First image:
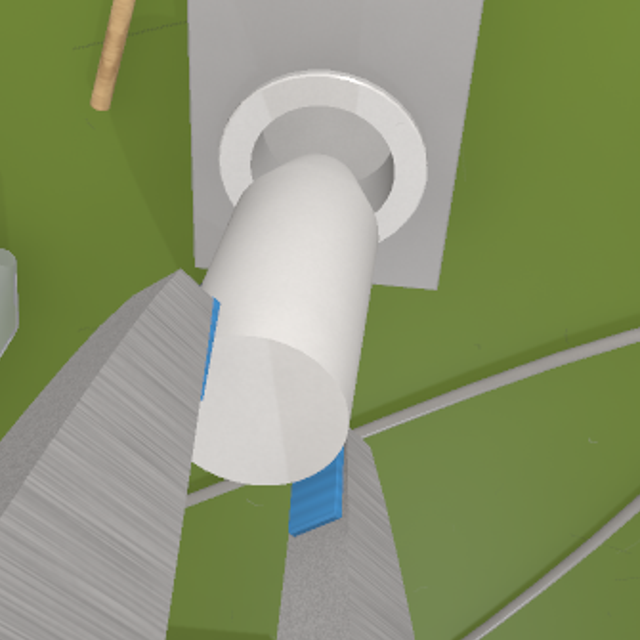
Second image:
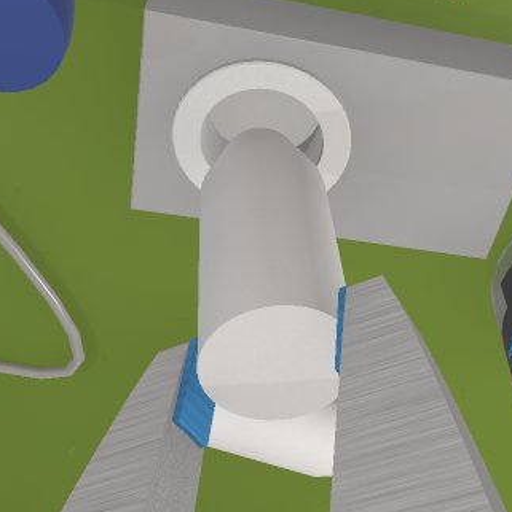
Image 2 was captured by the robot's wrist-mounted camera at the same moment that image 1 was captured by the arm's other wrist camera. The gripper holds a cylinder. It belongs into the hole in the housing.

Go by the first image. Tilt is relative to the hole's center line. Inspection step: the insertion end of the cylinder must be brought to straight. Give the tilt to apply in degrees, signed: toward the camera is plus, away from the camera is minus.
4°

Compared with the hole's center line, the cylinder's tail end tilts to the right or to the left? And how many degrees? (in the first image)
Left, 3°

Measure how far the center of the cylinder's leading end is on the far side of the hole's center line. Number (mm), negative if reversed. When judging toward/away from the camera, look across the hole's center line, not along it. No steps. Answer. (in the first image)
0
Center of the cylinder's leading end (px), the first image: (317, 191)
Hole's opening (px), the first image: (322, 170)
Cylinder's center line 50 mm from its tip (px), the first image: (275, 336)
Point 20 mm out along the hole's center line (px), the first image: (314, 224)
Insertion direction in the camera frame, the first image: [0.04, -0.60, 0.80]
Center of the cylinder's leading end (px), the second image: (260, 159)
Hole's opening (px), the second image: (262, 143)
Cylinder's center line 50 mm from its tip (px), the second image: (272, 294)
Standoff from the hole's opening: 8 mm
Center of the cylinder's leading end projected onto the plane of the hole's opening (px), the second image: (261, 141)
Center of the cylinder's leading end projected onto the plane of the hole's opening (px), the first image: (320, 171)

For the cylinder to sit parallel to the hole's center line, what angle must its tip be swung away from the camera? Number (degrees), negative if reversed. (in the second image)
-3

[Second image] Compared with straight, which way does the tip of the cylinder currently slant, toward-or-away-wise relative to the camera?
Away from the camera
